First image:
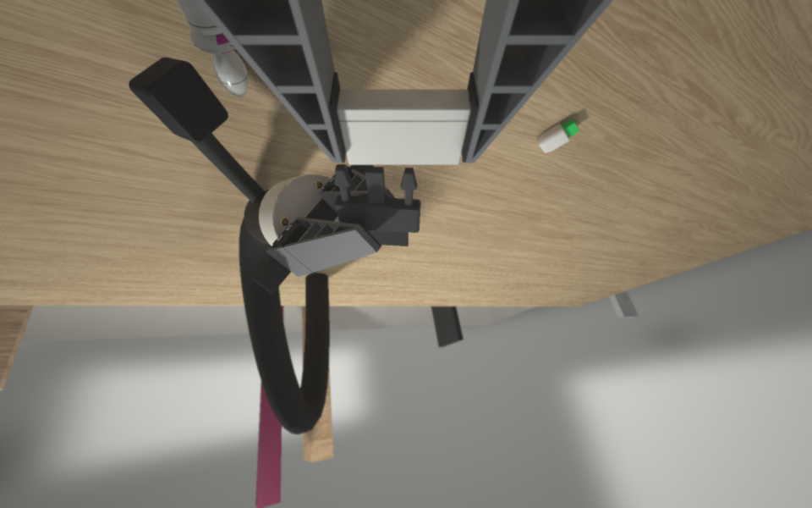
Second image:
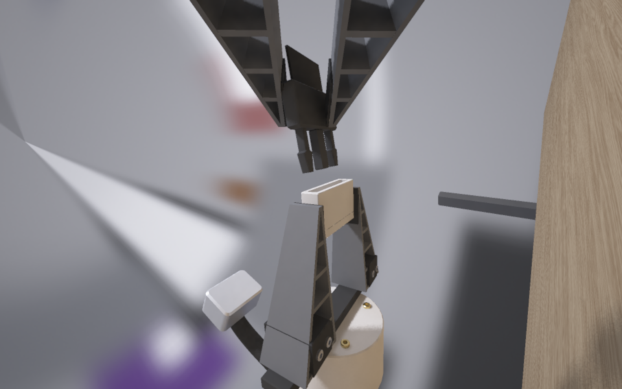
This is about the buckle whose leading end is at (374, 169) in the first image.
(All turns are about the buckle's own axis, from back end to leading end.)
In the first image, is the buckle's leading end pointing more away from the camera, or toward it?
toward

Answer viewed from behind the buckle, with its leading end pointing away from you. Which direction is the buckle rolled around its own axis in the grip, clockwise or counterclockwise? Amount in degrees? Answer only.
clockwise, 29°

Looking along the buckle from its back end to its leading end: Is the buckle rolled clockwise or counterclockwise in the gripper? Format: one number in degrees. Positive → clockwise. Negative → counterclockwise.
29

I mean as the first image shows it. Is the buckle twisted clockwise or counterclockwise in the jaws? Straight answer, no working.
counterclockwise
